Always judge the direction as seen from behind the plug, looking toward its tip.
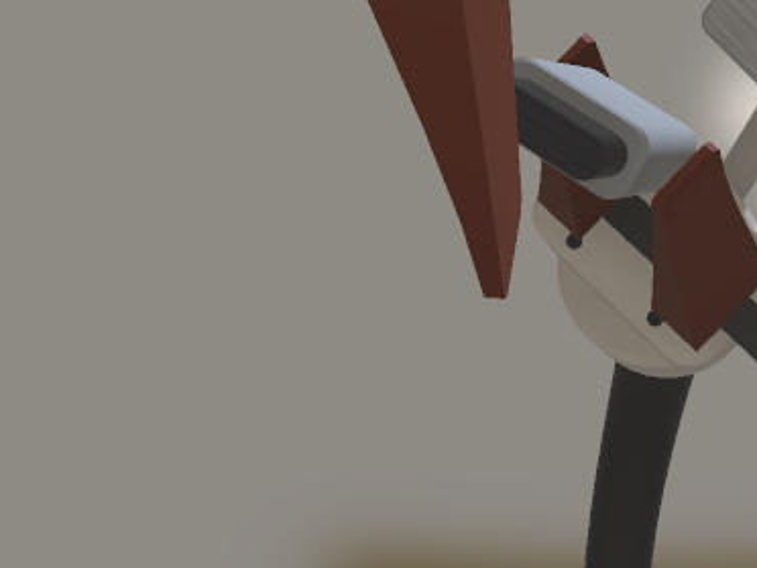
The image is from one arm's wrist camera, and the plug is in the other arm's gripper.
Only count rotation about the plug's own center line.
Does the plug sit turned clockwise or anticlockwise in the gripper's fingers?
Clockwise
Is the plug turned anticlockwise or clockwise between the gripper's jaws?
Clockwise
